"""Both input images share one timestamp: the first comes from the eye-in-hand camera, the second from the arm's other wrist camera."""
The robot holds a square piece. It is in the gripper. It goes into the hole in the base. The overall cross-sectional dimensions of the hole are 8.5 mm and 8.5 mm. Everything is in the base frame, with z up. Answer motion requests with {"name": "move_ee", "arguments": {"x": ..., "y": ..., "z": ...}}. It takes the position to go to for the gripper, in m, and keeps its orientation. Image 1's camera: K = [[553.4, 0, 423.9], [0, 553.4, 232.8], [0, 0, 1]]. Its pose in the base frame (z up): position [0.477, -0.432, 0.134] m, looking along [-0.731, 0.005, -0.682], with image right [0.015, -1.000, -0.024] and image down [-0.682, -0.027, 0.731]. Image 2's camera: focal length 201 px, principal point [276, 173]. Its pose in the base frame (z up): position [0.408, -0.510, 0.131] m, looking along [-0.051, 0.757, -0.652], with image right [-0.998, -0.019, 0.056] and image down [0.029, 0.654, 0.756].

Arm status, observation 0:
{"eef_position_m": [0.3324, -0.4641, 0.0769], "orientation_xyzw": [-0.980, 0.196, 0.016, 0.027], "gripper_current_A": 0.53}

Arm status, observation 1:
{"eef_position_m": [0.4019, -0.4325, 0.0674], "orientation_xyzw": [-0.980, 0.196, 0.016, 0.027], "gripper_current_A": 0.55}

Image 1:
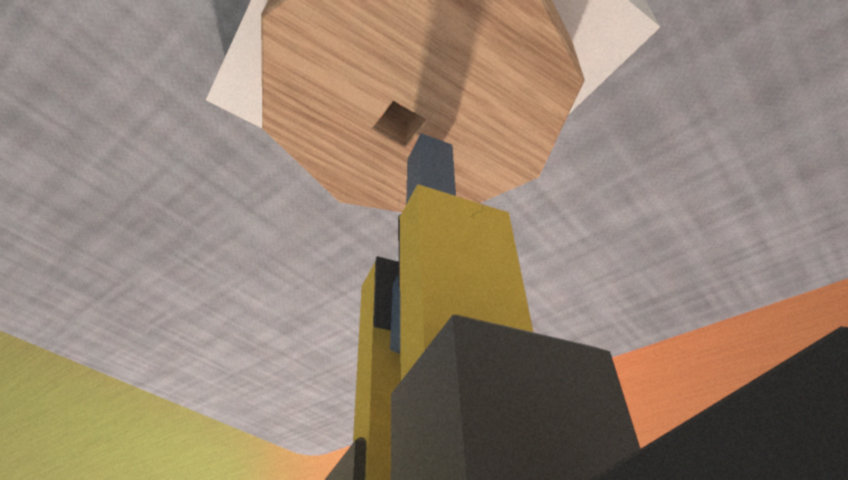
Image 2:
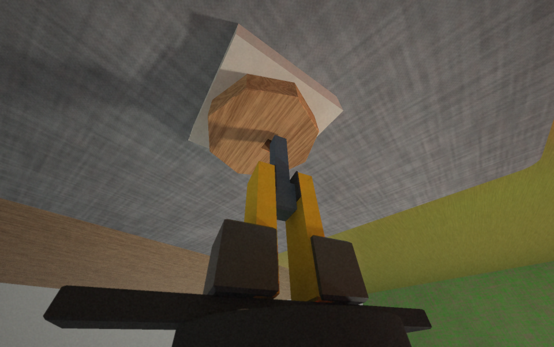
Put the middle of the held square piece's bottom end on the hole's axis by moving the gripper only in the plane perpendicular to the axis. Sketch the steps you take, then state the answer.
Now at [0.4019, -0.4325, 0.0674]
Move by [0.0046, 0.0067, 0.0000]
x: 0.4019 + 0.0046 = 0.4065
y: -0.4325 + 0.0067 = -0.4258
z: 0.0674 + 0.0000 = 0.0674
Answer: {"name": "move_ee", "arguments": {"x": 0.4065, "y": -0.4258, "z": 0.0674}}
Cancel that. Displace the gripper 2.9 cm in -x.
{"name": "move_ee", "arguments": {"x": 0.3729, "y": -0.4325, "z": 0.0674}}
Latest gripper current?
0.55 A
